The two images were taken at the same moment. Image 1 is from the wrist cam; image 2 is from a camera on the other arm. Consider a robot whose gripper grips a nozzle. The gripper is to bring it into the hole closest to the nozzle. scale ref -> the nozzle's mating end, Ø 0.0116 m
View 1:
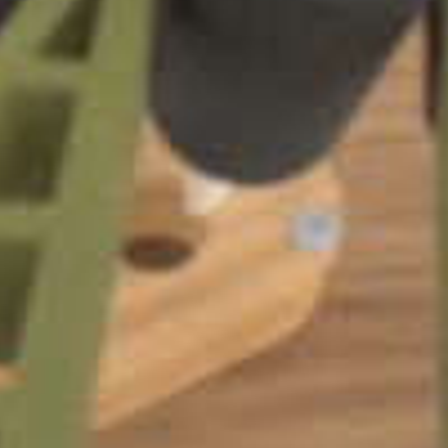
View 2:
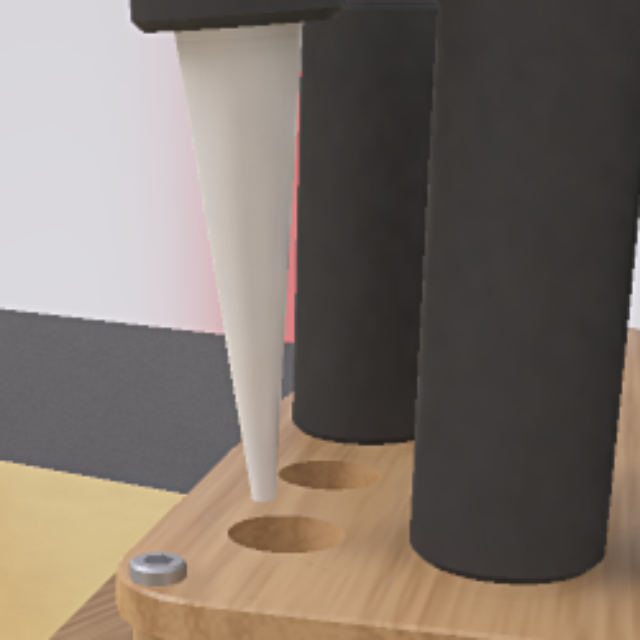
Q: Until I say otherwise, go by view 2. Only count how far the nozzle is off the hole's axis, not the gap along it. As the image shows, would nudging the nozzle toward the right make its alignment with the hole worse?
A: No
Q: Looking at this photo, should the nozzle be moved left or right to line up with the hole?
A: It should be moved right.
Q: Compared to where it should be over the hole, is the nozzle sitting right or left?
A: left
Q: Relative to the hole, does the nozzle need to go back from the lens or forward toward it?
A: Back from the lens, 3.9 mm.
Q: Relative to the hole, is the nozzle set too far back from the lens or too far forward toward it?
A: Too far forward toward the lens, 3.9 mm.
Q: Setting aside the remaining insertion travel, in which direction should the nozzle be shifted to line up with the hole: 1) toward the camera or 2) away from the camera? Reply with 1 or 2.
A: 2
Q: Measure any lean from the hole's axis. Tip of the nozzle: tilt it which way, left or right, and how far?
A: 4° to the left
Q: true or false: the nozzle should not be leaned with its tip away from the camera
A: true
